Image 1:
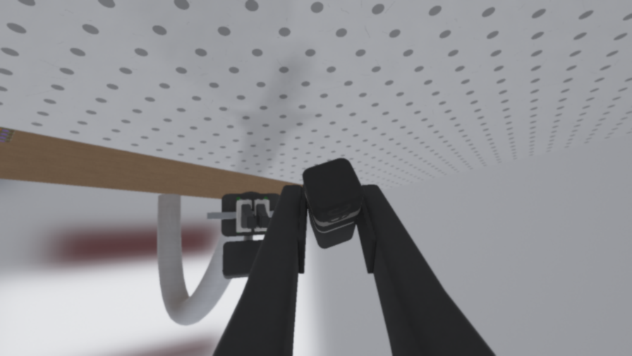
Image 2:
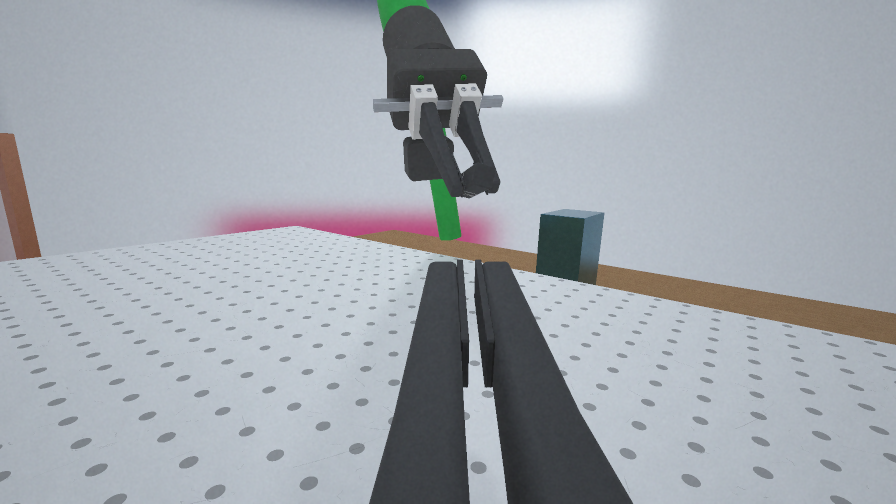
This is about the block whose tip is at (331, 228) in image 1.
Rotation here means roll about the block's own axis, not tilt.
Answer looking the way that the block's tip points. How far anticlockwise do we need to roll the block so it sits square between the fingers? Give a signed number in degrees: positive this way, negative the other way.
-19
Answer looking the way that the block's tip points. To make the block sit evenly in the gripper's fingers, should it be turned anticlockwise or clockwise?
clockwise
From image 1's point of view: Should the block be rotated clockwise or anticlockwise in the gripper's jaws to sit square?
clockwise
